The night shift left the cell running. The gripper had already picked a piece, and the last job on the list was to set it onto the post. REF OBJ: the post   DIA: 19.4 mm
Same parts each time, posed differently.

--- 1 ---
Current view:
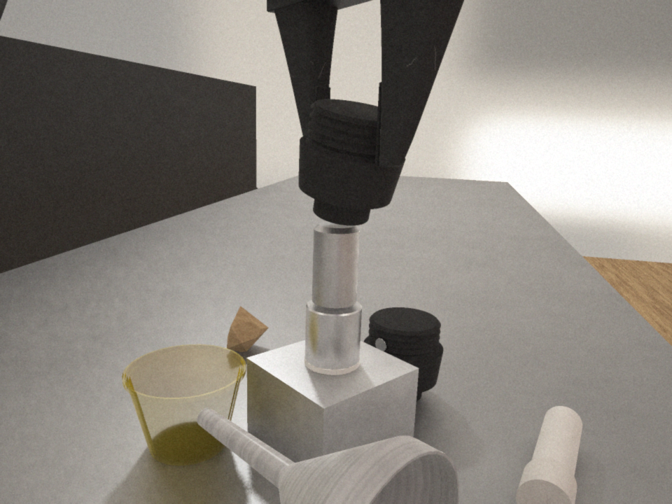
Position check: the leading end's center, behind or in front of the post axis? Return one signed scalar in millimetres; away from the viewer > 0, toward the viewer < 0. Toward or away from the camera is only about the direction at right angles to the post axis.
-1.1
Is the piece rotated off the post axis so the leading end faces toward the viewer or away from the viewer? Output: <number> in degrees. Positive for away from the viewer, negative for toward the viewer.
11
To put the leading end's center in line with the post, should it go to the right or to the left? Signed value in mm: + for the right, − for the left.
-1.5
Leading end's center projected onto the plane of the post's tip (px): (340, 225)
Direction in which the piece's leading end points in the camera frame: [-0.17, 0.89, 0.42]

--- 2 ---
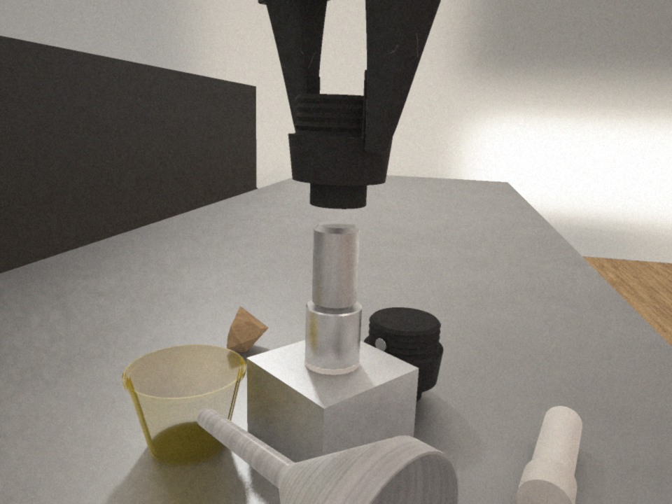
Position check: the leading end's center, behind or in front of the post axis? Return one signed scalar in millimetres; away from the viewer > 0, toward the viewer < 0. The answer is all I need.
0.3
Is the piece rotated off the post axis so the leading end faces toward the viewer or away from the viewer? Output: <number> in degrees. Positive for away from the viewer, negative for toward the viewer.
0
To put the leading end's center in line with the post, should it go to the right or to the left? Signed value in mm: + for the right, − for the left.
-0.2
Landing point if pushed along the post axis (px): (337, 224)
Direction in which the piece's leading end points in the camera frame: [-0.04, 0.97, 0.24]

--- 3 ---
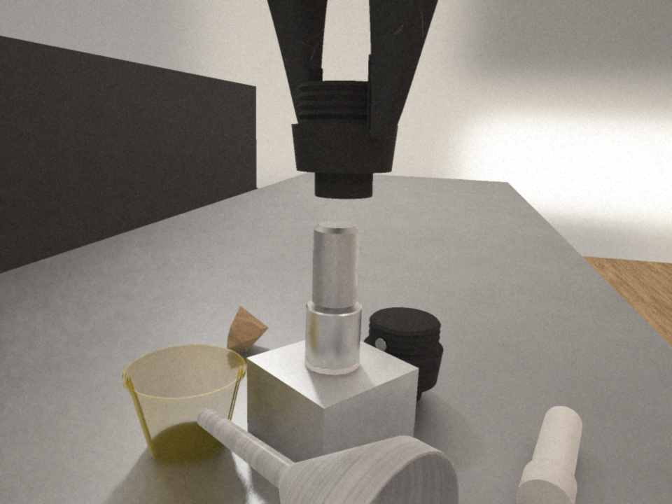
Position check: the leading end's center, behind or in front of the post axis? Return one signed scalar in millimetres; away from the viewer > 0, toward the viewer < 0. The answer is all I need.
-3.6
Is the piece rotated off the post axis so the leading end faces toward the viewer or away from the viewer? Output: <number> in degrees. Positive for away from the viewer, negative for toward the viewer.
-2
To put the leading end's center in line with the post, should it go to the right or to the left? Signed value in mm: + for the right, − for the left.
-2.4
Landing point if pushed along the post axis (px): (342, 226)
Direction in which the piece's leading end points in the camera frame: [-0.01, 0.98, 0.21]

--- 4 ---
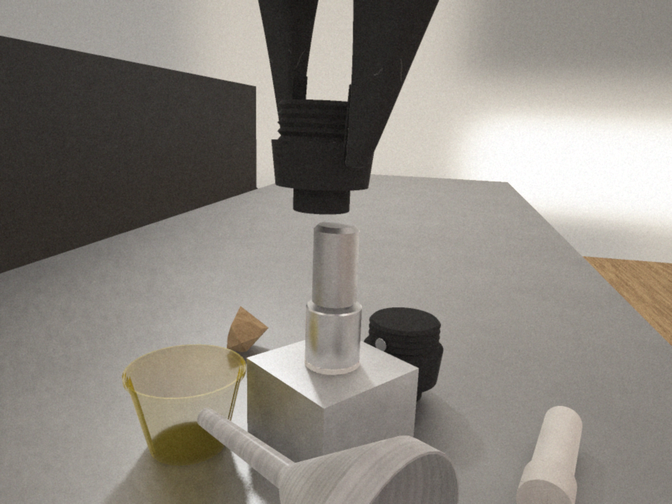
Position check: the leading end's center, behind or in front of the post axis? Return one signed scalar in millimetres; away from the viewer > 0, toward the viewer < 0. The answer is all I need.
-0.3
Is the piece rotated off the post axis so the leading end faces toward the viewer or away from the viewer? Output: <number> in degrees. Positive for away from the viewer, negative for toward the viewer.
-1
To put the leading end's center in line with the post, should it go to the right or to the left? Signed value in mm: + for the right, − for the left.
6.7
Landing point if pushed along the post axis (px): (320, 224)
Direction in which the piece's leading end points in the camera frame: [-0.04, 0.98, 0.21]

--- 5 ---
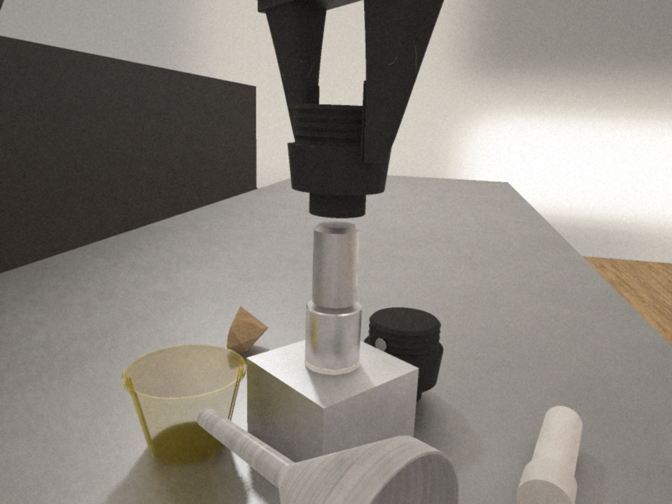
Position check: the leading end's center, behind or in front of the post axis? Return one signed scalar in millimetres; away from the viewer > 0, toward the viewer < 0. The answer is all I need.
0.0
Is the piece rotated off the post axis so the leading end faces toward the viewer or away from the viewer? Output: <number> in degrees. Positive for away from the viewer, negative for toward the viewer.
0
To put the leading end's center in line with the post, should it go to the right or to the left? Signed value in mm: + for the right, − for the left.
0.0
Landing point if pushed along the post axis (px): (336, 224)
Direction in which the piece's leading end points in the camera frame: [-0.04, 0.97, 0.24]
